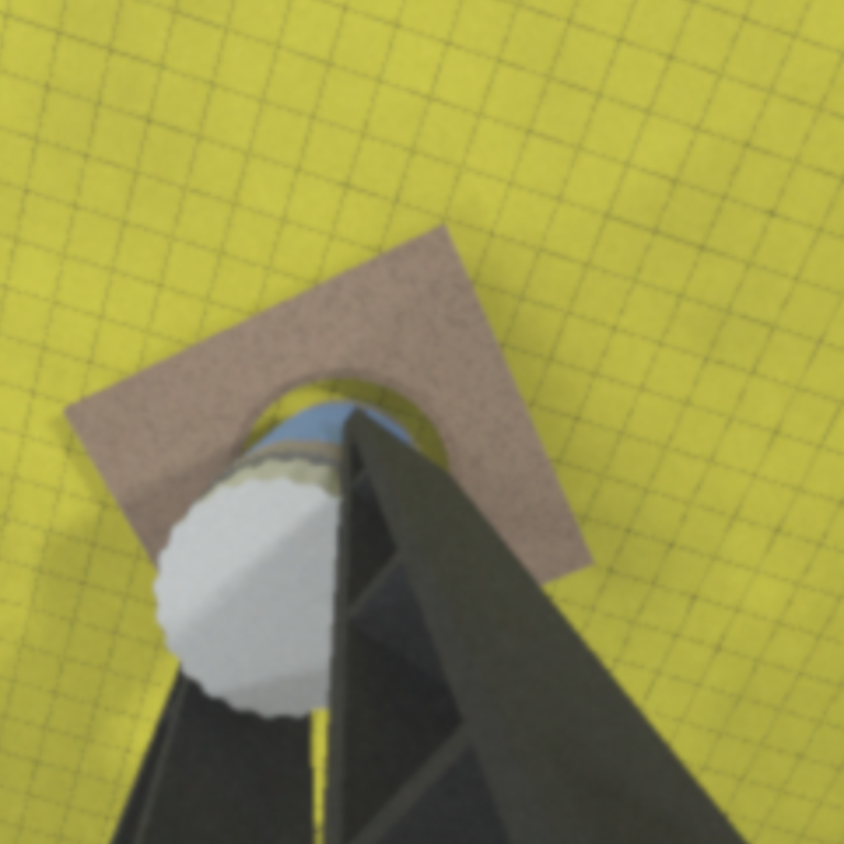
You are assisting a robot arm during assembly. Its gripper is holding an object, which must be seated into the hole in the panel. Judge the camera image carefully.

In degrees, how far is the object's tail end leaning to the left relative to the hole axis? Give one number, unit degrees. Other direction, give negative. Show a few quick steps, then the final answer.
Leading end at [344, 480]
50 mm back along its center line: [302, 553]
If it were straight, that would be at [335, 611]
The difference has a component of 36.8 px to the left
At about 7.73 px/mm, that's 36.8 / 7.73 = 4.8 mm
Its tail end leans asin(4.8 / 50) = 6° that way, so its leading end points to the right
Answer: 6

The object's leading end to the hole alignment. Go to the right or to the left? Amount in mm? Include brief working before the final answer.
Leading end at [344, 480], hole at [344, 483]
Gap along the axis ≈ 3.3 mm
Pushed straight in, it lands at [344, 474]
Its miss has a component of 0.0 px to the right
Scale that way ≈ 5.65 px/mm
Offset = 0.0 / 5.65 = 0.0 mm
Answer: 0.0 mm

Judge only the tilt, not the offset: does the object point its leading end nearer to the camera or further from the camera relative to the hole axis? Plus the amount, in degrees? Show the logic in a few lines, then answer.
If it were straight, the object would be seen about 20° from end-on
It's seen about 12° from end-on
Its tail end leans 20 - 12 = 8° nearer to the camera, so its leading end points further from the camera
Answer: 8° further

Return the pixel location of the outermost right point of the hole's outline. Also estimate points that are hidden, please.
[450, 490]

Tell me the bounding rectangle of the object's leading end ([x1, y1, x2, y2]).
[274, 409, 415, 549]

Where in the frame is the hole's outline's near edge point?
[350, 379]

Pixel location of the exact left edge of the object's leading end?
[274, 474]

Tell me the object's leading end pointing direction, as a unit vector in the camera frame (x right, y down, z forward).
[0.12, -0.20, 0.97]

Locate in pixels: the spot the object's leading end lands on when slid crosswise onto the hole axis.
[343, 489]
